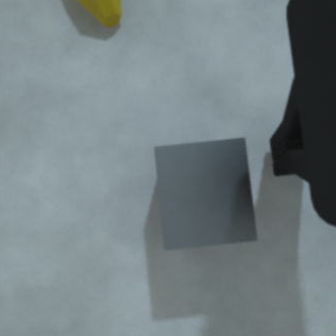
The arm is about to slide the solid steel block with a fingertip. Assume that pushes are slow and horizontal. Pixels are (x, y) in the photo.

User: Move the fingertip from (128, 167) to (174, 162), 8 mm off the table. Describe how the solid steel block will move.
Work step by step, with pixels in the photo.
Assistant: In the photo, it goes mostly right.
The center of mass is at (203, 197).
The push's line passes above the center of mass.
Pushing right, above the center of mass, turns it clockwise.
Answer: It slides, and turns clockwise by about 15° (seen from above).
